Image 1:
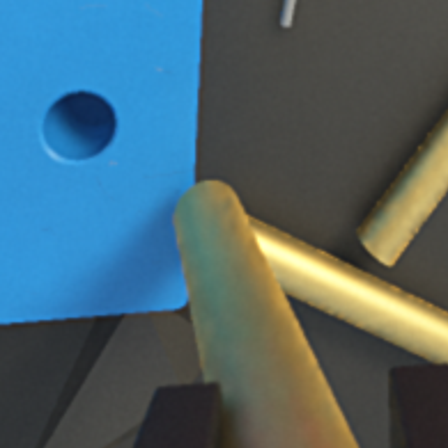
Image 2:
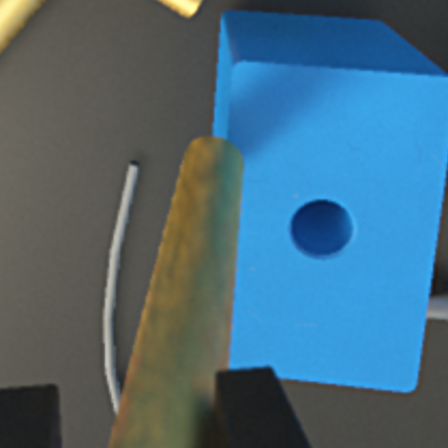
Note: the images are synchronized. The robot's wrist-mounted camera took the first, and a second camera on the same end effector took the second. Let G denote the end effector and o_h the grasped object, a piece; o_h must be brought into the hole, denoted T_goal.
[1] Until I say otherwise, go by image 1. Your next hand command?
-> Swing the piece's tail end 7° left and 6° farther from the camera, pivoting on its tip. Move the piece 30.5 mm left and 11.8 mm closer to the camera. Then push it straight in.

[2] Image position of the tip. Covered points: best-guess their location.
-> (206, 214)

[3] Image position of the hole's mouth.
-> (78, 127)

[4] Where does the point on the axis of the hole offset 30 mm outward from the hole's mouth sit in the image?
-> (38, 193)

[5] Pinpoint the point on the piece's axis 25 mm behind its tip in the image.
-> (227, 274)

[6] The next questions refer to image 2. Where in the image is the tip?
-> (213, 162)

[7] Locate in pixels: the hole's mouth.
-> (322, 229)

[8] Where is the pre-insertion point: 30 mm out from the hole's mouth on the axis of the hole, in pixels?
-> (361, 335)

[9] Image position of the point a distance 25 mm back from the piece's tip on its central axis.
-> (200, 242)

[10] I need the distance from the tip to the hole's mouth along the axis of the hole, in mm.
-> 5.0

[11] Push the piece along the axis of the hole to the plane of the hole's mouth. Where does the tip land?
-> (212, 151)

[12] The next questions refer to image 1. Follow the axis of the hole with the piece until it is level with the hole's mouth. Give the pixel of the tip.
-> (206, 202)
